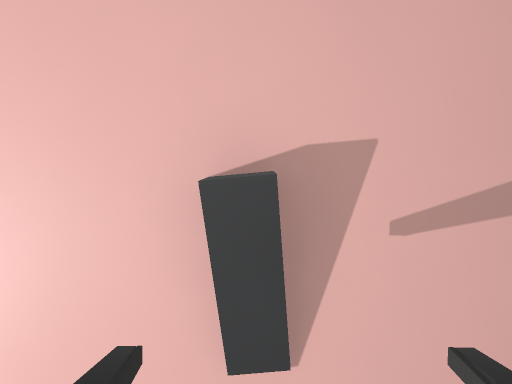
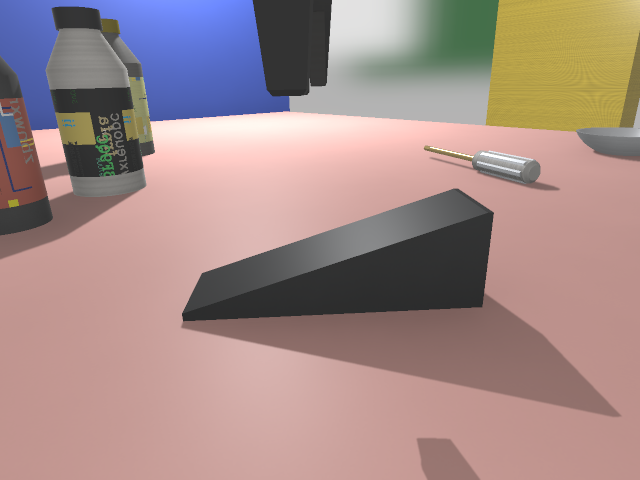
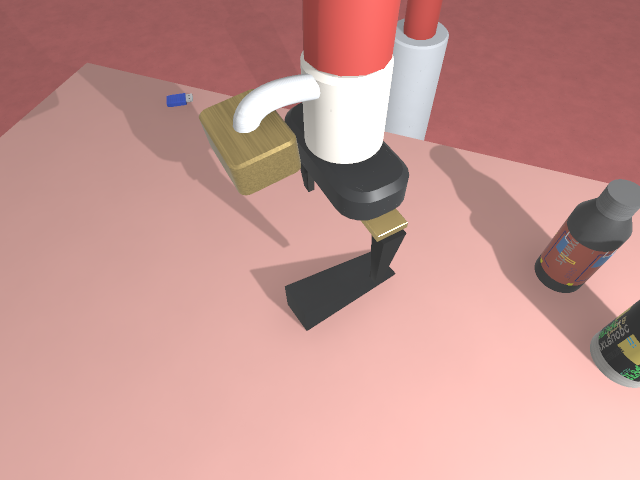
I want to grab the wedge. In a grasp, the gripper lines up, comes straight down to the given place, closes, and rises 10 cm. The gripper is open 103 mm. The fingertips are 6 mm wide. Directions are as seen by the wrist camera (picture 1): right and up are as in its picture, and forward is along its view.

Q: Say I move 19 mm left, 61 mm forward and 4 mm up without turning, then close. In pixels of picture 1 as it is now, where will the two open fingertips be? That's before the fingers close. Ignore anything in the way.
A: (139, 294) and (348, 295)

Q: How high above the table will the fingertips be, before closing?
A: 15 mm

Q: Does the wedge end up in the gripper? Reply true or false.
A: true

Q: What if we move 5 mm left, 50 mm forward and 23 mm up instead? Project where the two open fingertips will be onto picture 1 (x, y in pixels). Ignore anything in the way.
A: (162, 260) and (384, 261)

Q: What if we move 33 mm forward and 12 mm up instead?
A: (165, 294) and (408, 295)
